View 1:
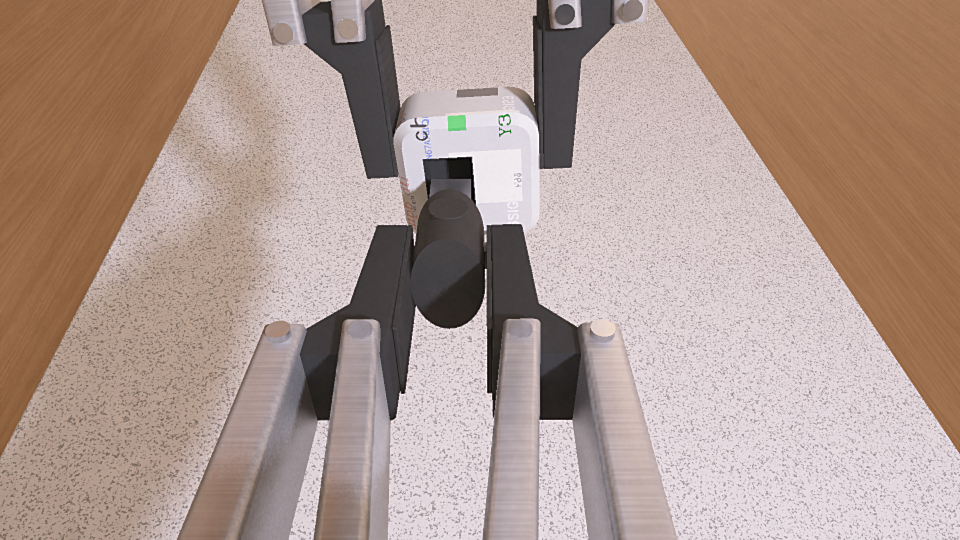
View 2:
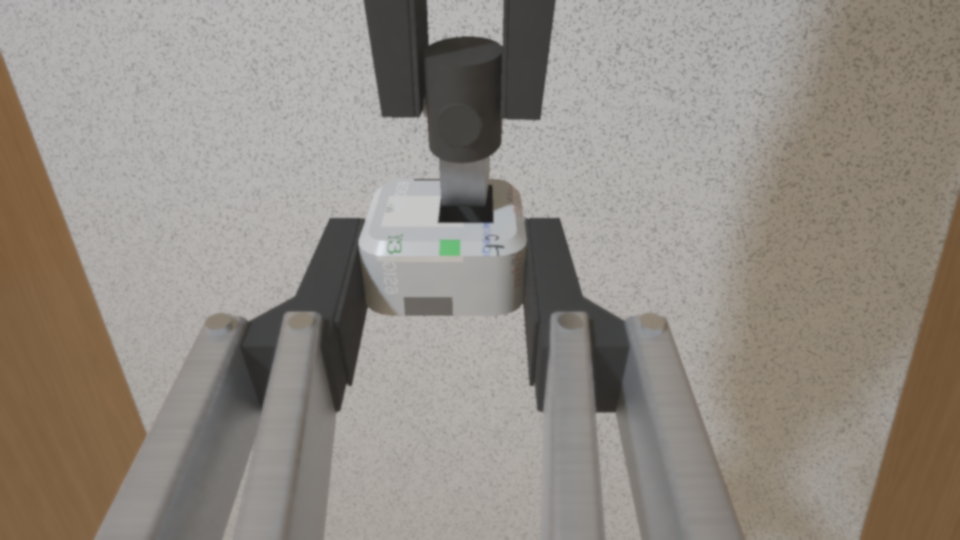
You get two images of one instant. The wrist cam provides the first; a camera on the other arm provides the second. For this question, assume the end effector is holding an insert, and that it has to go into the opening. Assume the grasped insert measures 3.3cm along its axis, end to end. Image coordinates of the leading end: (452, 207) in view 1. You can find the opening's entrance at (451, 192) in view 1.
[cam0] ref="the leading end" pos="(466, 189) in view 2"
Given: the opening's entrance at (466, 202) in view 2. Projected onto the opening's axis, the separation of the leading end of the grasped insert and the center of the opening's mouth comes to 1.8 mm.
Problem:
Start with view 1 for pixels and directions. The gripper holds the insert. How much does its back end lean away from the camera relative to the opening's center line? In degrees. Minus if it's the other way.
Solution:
0
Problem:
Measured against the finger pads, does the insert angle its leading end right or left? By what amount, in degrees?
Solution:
1° left
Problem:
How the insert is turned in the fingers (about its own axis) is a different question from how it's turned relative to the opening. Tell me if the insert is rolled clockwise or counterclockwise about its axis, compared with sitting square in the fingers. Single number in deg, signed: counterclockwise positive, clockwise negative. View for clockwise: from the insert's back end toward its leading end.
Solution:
-1
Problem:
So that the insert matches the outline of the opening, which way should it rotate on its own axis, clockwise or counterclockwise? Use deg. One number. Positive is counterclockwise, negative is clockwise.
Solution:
+4
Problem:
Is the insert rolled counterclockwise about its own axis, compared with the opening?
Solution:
No
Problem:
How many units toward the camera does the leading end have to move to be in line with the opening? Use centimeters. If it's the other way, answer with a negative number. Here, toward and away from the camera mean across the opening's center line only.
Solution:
+0.34
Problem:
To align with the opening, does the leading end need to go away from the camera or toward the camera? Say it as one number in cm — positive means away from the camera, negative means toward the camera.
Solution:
-0.34
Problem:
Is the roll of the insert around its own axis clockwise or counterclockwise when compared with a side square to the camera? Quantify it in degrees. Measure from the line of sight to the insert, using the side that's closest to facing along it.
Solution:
4° counterclockwise
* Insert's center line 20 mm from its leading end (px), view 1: (449, 252)
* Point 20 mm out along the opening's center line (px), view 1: (447, 237)
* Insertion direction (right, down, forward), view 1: [0.00, -0.63, 0.78]
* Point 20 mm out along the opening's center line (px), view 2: (465, 120)
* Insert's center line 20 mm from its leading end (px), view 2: (464, 108)
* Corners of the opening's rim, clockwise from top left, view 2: (442, 184), (492, 184), (494, 223), (437, 223)
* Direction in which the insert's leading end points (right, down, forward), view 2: [0.01, 0.84, 0.54]
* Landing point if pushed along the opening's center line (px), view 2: (466, 196)
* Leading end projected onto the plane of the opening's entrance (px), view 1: (452, 203)
